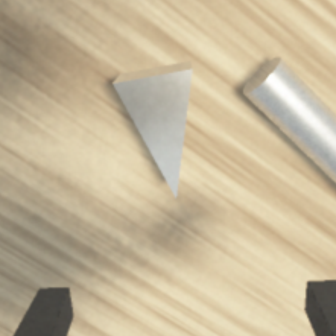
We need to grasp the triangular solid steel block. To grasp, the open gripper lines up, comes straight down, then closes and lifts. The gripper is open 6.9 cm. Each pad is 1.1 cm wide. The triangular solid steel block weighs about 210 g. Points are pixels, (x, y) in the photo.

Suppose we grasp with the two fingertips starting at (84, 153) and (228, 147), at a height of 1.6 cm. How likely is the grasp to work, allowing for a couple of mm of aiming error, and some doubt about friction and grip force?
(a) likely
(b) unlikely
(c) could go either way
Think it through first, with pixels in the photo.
Way in: clear.
The fingers overlap it by 1.0 cm from their tips.
Width at the pads: 1.5 cm
Once gripped, the pads press on it about 15° from head-on.
Weight: about 210 g
Center of mass: (161, 112), 1.8 cm horizontally from the middle of where it's gripped
The pads can hold that.
Answer: a
